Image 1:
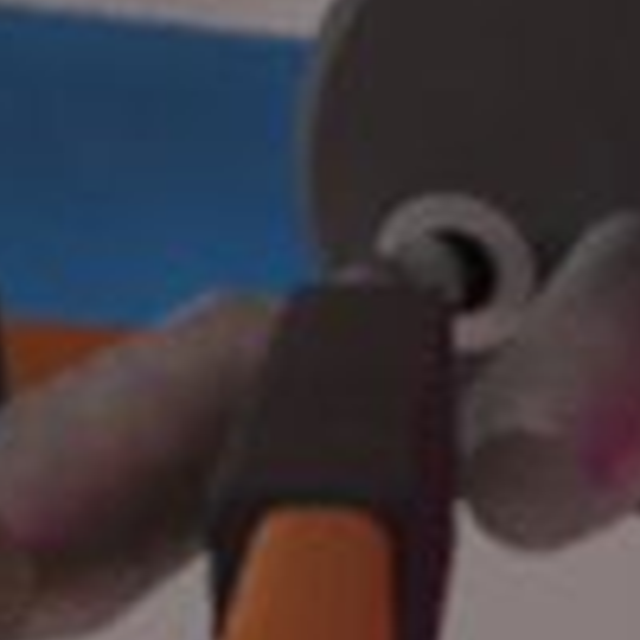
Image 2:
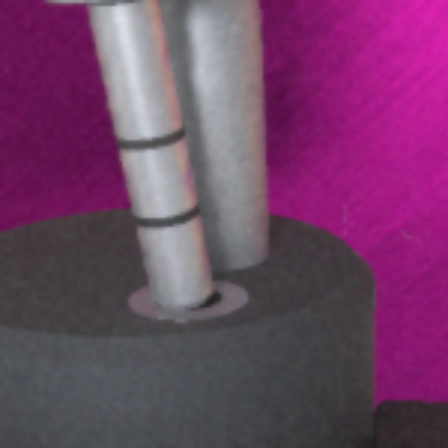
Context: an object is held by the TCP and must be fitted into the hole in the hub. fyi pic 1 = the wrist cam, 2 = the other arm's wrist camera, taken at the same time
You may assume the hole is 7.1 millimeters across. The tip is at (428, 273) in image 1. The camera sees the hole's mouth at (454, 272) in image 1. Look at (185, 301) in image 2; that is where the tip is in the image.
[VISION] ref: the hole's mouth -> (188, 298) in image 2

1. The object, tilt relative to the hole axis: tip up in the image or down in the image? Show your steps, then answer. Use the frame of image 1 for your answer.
Tip at (428, 273)
50 mm back along its center line: (93, 490)
If it were straight, that would be at (150, 587)
The difference has a component of 87.1 px up in the image
At about 15.74 px/mm, that's 87.1 / 15.74 = 5.5 mm
Its tail end leans asin(5.5 / 50) = 6° that way, so its tip points down in the image
=> Down
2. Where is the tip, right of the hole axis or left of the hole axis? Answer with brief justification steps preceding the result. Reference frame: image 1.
Tip at (428, 273), hole at (454, 272)
Gap along the axis ≈ 0.4 mm
Pushed straight in, it lands at (429, 271)
Its miss has a component of 25.0 px left
Scale that way ≈ 12.76 px/mm
Offset = 25.0 / 12.76 = 2.0 mm
=> Left
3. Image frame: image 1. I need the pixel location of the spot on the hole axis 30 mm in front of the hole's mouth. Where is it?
(311, 440)
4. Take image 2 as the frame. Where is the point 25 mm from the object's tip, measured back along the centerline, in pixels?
(132, 46)
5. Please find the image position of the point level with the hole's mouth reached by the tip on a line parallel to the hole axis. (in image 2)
(185, 305)
